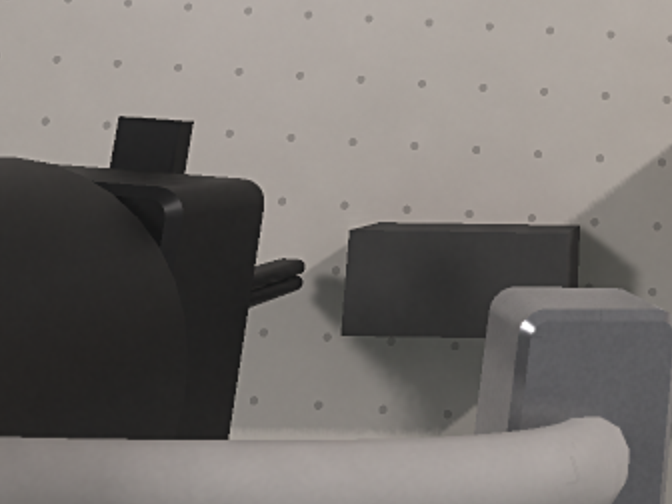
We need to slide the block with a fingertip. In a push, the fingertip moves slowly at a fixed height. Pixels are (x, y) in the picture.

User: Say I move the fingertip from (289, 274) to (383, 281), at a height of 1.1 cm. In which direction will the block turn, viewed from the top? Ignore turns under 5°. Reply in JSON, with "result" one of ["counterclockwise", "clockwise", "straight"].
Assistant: {"result": "straight"}
